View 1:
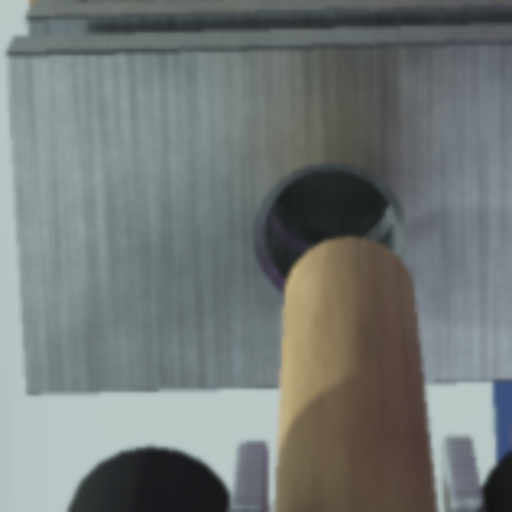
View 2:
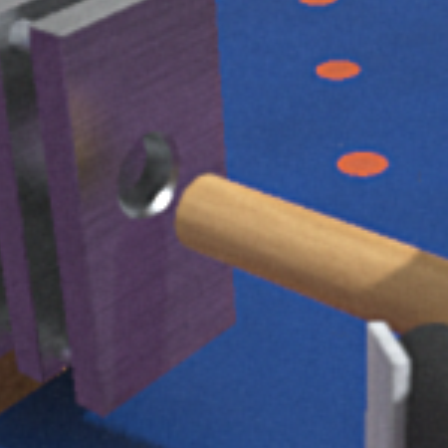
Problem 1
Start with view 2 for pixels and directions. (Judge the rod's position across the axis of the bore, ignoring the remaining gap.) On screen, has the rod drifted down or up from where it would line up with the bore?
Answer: Down
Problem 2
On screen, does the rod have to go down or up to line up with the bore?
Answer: Up
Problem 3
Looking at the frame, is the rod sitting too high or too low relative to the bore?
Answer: Too low
